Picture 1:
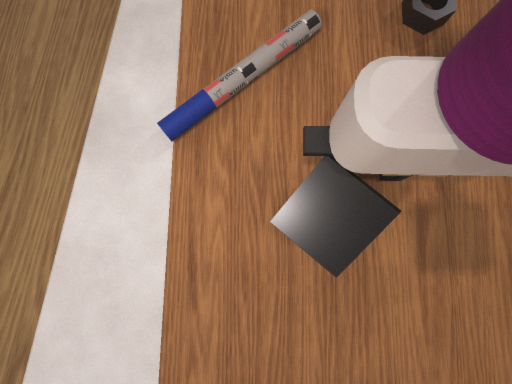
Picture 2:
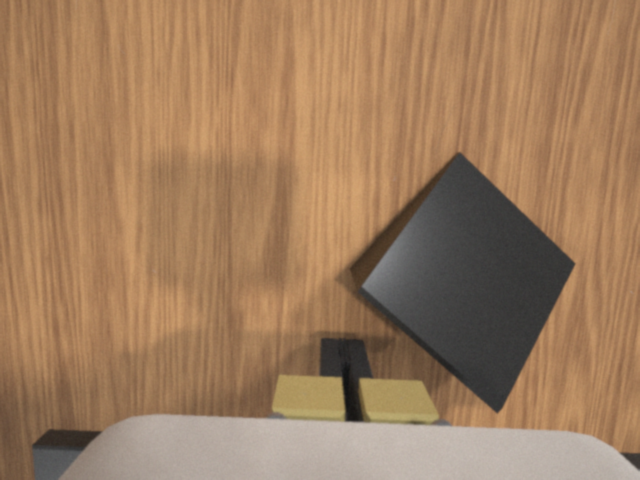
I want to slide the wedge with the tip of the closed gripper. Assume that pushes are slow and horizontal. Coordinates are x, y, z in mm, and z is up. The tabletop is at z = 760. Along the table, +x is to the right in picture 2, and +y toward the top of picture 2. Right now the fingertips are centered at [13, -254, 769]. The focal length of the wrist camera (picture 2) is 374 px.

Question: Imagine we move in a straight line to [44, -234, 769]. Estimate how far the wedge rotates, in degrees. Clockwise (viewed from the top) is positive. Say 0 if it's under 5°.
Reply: 0

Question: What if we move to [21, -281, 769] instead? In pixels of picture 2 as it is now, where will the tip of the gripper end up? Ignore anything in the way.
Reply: [362, 433]

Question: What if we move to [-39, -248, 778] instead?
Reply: [183, 358]
